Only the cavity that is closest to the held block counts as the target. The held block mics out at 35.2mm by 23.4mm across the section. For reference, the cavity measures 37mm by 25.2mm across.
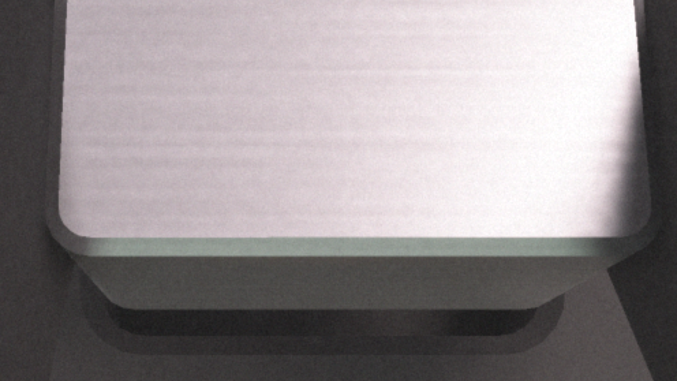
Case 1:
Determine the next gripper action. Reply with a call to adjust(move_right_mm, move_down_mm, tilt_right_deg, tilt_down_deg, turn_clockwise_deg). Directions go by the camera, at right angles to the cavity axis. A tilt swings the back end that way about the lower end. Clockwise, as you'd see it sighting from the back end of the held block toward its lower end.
adjust(0.0, 0.0, 0, 0, 0)
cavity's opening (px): [320, 184]
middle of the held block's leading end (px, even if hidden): [326, 161]
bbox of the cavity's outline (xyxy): [99, 44, 546, 333]
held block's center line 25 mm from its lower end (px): [348, 66]
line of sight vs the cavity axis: 12.6°
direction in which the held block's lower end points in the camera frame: [0.00, 0.28, 0.96]
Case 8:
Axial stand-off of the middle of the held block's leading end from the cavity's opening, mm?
Unclear from nearly end-on: about 0 to 10 mm. A side view would help.
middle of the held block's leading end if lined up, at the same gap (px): [326, 161]
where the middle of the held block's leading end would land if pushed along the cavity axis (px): [320, 184]
